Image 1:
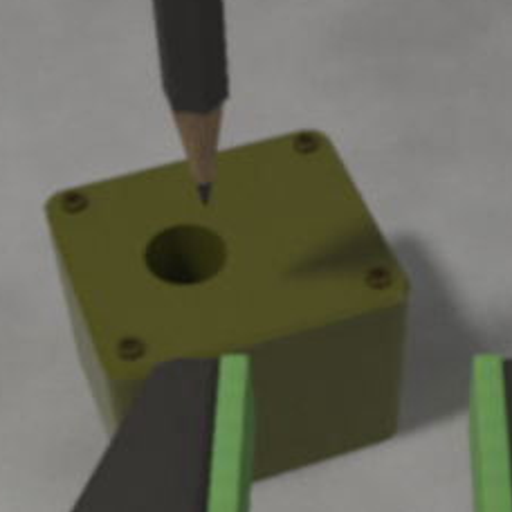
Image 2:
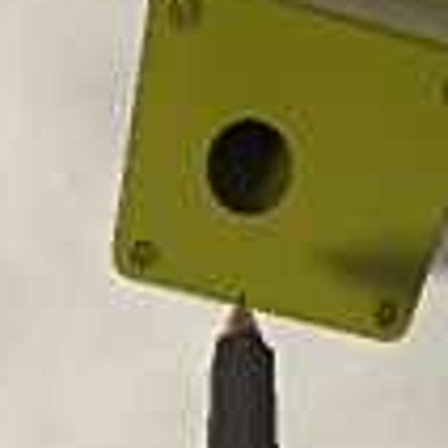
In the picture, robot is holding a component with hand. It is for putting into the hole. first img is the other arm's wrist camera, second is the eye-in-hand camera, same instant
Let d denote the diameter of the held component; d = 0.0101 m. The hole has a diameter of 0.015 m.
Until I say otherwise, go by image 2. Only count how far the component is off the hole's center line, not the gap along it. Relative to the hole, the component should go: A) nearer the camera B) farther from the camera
A

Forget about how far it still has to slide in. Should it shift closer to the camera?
Yes
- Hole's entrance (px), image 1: (185, 254)
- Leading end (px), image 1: (205, 203)
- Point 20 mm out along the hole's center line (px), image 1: (176, 172)
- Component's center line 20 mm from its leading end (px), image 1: (197, 107)
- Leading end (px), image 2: (241, 297)
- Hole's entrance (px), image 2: (249, 168)
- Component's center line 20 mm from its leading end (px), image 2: (241, 351)
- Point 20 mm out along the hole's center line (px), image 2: (250, 210)
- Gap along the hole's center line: 2.38 cm
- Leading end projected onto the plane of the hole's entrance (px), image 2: (241, 244)
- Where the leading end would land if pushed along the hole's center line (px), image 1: (214, 299)
